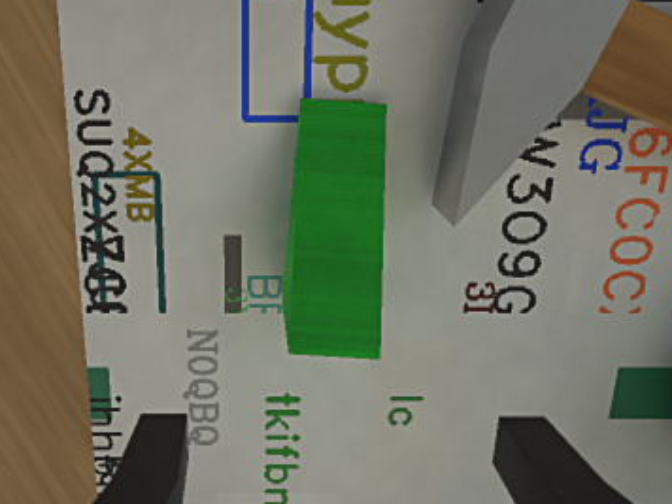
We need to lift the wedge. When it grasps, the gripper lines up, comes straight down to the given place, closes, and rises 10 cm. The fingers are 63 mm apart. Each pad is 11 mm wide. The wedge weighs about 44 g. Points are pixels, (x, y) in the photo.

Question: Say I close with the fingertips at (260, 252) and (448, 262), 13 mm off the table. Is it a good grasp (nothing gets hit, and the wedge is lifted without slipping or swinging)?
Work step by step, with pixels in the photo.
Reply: Way in: clear.
The fingers overlap it by 23 mm from their tips.
Width at the pads: 27 mm
Once gripped, the pads press on it head-on.
Weight: about 44 g
Center of mass: (332, 249), 3 mm horizontally from the middle of where it's gripped
The pads can hold that.
Answer: Yes
